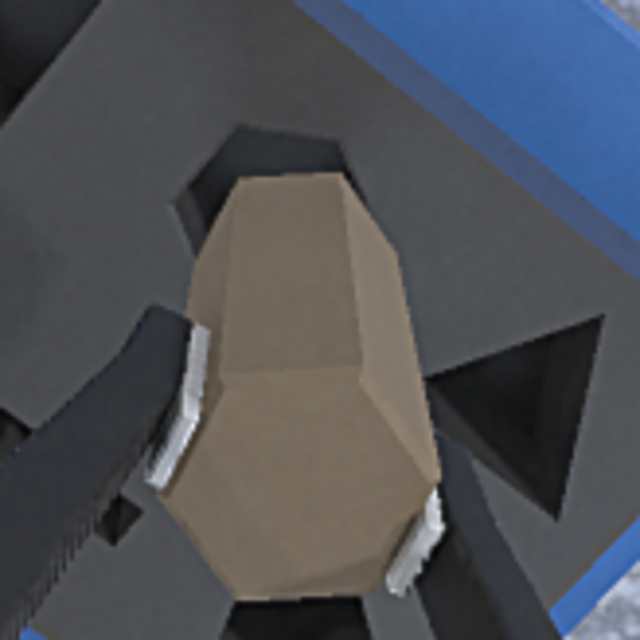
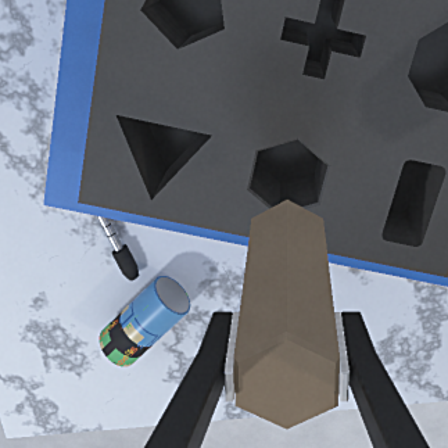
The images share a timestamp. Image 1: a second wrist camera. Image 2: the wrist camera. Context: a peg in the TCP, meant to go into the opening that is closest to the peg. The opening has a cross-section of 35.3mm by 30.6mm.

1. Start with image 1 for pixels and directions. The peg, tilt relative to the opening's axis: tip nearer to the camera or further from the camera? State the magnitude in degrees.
further, 1°

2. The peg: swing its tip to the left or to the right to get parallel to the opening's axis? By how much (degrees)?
0°

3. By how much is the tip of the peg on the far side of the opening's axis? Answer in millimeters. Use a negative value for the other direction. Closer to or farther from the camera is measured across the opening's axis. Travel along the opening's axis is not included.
-6

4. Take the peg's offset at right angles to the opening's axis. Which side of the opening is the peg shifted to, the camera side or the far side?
The camera side, 6 mm.

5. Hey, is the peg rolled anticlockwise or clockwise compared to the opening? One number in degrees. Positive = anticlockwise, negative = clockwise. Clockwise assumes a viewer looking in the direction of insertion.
13

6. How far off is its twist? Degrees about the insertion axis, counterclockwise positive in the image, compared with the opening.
+13

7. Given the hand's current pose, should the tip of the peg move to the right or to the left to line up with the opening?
left

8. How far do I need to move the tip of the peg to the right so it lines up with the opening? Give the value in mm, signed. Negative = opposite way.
-4
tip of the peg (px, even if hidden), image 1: (294, 257)
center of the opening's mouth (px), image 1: (273, 221)
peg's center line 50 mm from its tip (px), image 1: (297, 394)
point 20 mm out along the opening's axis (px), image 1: (271, 260)
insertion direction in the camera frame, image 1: [0.00, -0.25, 0.97]
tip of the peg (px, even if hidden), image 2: (287, 235)
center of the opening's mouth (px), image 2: (288, 178)
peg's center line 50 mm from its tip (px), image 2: (287, 321)
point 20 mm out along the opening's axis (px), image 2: (288, 198)
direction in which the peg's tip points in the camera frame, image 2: [0.00, -0.31, 0.95]
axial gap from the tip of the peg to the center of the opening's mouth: 36 mm
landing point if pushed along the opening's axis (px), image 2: (287, 193)
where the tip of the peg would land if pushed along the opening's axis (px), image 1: (295, 185)
